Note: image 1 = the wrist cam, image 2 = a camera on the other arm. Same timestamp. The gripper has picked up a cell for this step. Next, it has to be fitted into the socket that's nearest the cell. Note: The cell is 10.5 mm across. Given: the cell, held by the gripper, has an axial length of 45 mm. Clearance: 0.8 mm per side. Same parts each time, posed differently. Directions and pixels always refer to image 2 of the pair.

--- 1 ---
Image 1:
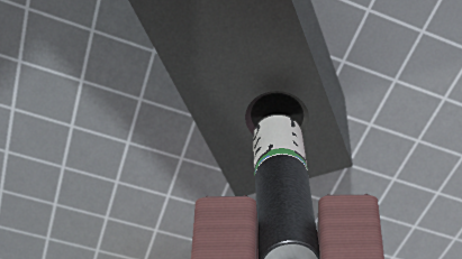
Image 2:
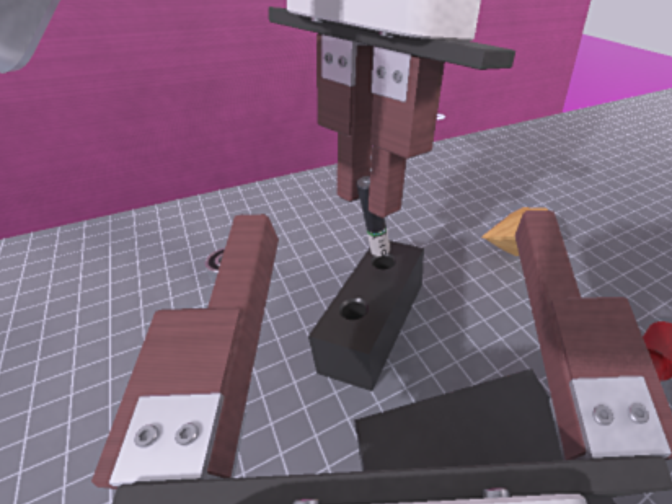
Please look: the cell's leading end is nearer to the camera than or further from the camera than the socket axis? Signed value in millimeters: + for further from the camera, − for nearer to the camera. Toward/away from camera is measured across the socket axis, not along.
-1.3
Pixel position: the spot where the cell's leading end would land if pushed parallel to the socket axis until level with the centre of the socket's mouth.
(381, 262)
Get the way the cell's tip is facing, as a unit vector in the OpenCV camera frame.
[0.07, 0.74, 0.67]

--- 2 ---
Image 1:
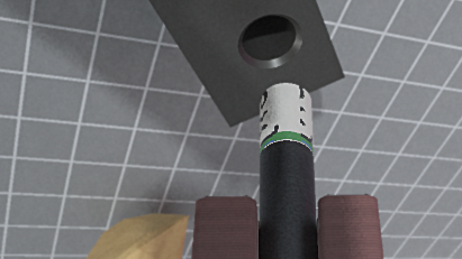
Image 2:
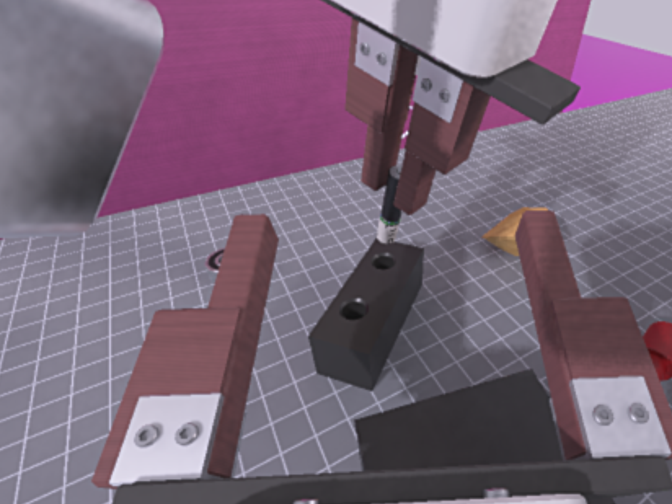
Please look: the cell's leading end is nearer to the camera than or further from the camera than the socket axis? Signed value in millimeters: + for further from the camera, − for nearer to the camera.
+0.7
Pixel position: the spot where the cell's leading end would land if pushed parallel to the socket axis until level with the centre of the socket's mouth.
(386, 260)
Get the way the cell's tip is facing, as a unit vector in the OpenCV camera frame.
[-0.21, 0.65, 0.73]
